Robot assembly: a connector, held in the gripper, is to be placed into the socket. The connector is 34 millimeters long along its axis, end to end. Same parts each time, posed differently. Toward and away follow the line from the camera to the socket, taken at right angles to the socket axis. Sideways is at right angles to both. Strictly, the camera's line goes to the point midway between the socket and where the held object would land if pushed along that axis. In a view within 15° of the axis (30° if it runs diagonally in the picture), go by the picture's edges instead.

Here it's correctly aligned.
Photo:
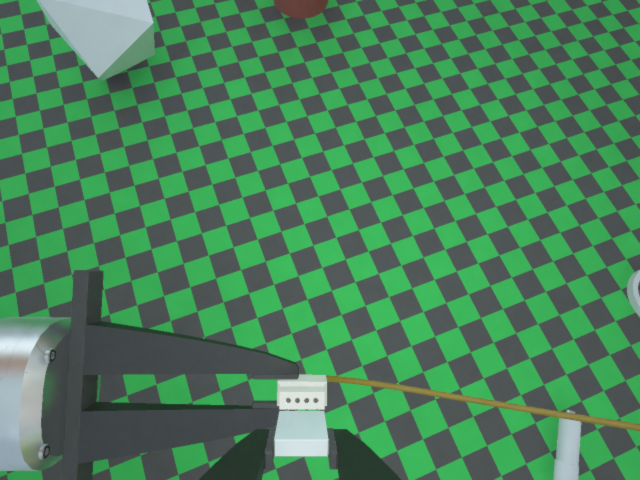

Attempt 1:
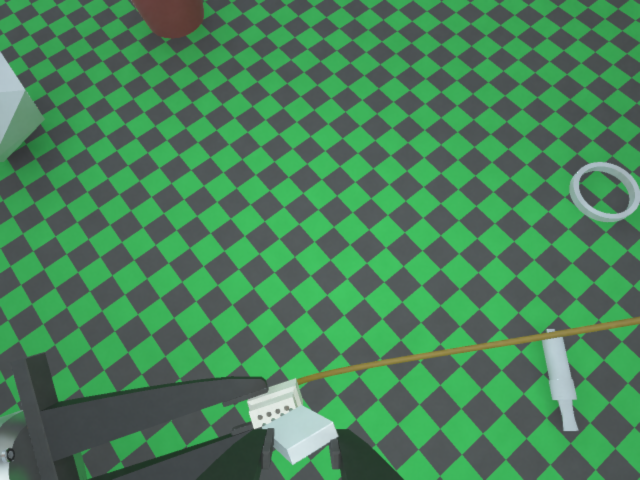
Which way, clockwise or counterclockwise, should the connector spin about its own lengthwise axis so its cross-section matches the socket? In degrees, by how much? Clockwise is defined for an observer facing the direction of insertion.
4 deg clockwise
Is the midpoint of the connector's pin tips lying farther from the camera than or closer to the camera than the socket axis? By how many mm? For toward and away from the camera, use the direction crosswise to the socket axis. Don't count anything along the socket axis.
3 mm closer
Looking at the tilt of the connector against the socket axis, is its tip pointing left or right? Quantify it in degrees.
19 deg left

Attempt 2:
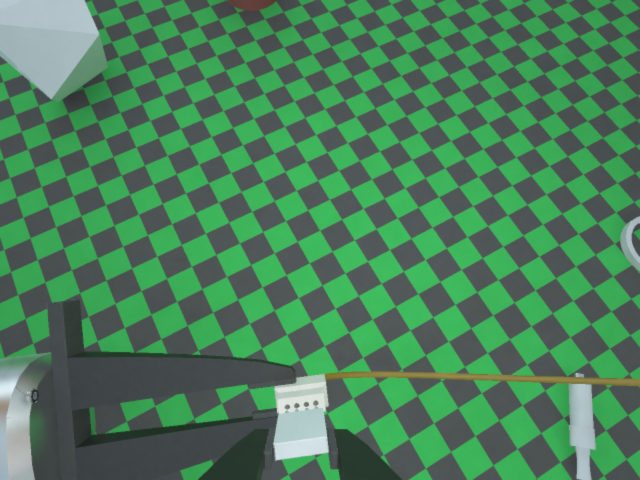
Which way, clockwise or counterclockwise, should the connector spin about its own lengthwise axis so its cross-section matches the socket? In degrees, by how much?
0 deg
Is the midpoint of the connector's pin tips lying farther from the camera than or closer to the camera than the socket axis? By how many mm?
0 mm
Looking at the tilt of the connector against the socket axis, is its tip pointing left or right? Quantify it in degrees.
0 deg

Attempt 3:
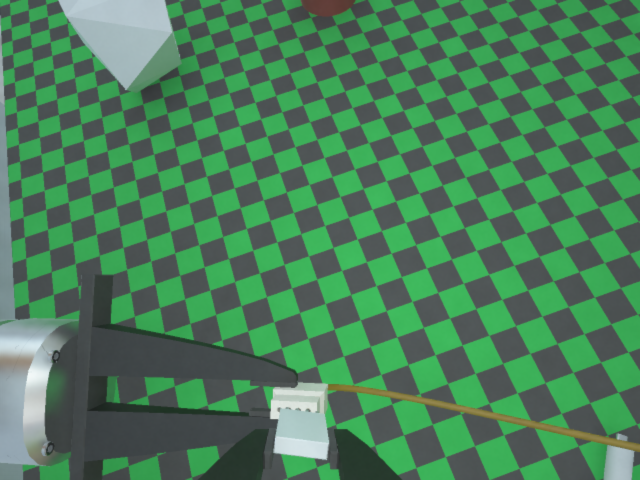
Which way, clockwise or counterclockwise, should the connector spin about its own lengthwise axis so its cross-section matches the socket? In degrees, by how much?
7 deg counterclockwise
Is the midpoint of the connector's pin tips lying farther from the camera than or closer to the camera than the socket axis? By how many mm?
3 mm closer
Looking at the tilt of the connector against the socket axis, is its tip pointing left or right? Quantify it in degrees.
8 deg left

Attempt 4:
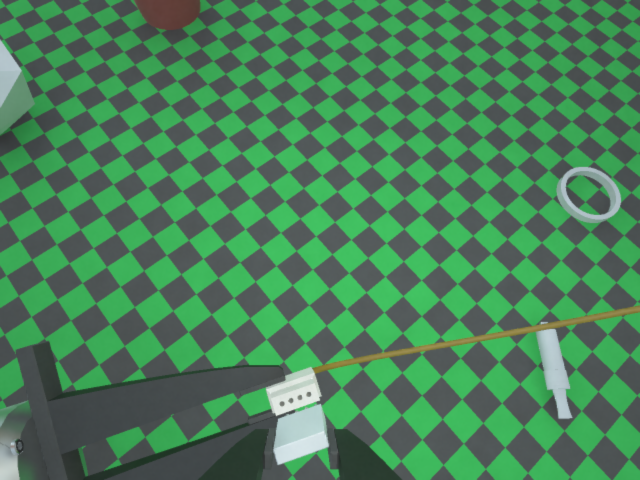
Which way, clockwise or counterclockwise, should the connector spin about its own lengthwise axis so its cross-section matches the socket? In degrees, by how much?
1 deg clockwise
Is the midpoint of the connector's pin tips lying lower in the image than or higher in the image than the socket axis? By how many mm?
2 mm lower
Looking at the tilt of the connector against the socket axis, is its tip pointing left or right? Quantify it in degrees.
5 deg right

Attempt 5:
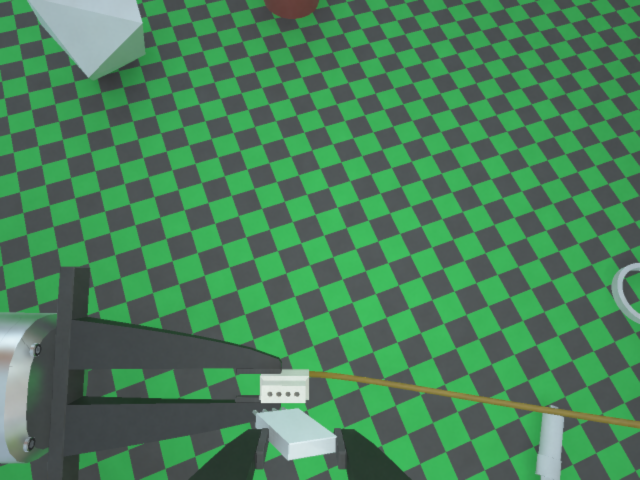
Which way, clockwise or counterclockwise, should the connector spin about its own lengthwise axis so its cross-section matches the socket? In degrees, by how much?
2 deg counterclockwise
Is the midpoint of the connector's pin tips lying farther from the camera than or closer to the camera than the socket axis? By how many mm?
2 mm farther
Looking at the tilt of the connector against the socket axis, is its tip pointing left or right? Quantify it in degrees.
26 deg left

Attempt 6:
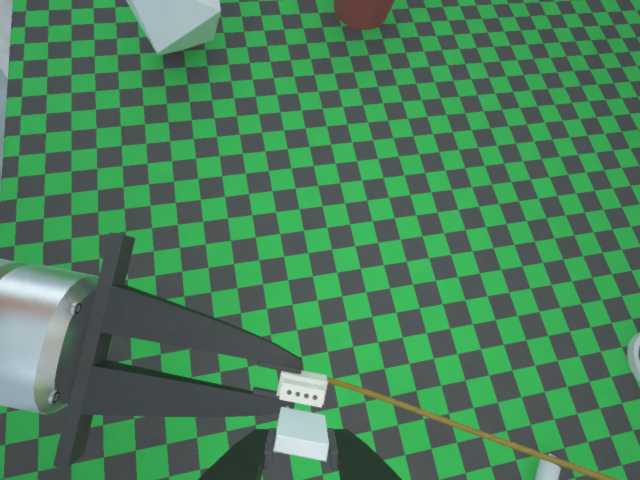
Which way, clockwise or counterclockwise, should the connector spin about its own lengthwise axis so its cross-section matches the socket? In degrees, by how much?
0 deg
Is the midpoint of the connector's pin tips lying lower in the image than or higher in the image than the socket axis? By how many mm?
0 mm
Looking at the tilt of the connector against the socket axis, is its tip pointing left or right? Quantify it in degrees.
0 deg

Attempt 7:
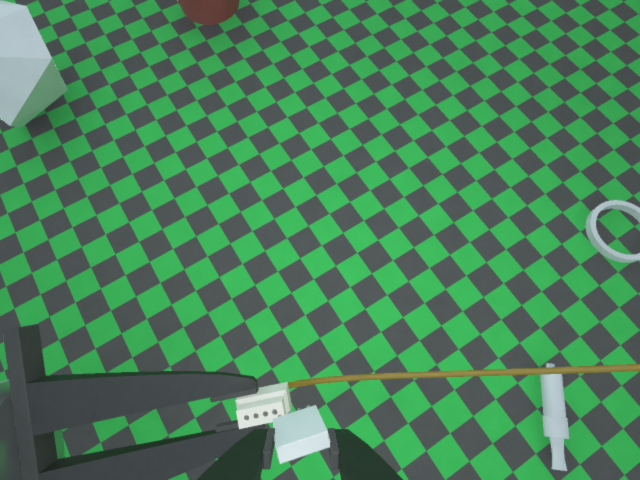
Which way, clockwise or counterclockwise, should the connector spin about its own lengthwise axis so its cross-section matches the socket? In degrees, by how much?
4 deg clockwise
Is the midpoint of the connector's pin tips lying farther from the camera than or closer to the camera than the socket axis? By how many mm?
6 mm closer
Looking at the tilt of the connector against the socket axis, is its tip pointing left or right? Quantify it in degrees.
6 deg left
